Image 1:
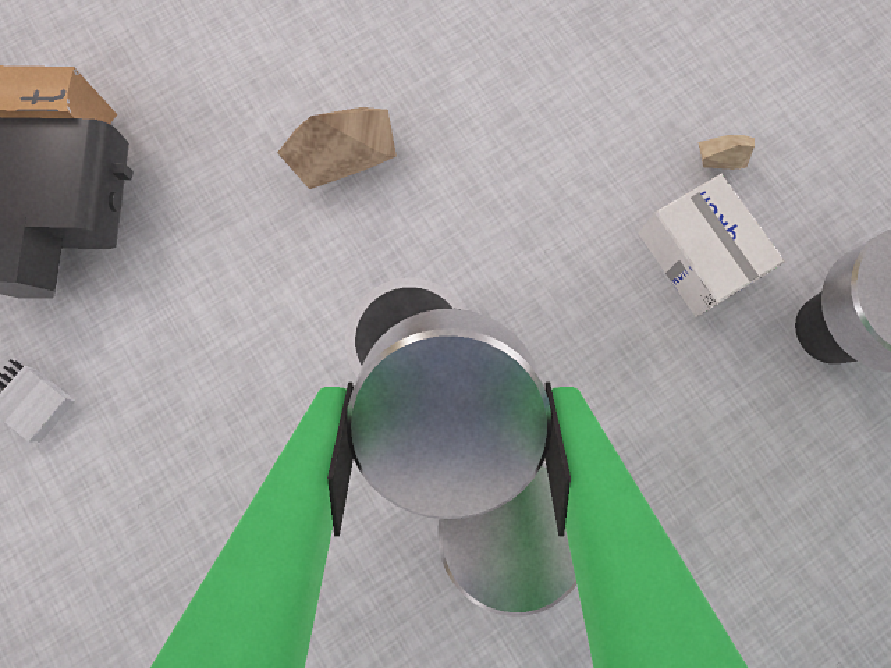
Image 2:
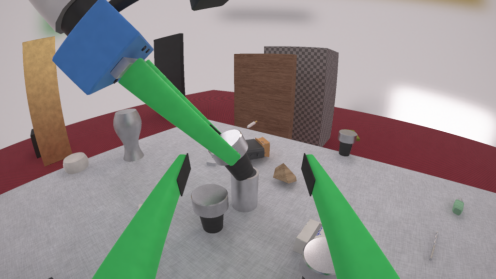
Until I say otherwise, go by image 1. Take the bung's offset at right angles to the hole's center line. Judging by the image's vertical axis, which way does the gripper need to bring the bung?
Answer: Up

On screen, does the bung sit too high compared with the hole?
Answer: No

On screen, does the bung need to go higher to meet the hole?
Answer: Yes

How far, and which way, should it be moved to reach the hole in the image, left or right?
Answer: 10 mm left

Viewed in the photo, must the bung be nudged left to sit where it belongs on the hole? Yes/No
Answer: Yes

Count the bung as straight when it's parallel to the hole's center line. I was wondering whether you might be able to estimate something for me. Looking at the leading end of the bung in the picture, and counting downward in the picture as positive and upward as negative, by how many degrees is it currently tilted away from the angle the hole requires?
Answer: -27°

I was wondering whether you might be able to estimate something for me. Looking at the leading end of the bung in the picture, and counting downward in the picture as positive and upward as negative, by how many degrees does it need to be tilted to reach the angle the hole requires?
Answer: +27°

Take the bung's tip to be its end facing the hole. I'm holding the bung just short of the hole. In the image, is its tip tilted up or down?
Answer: Up
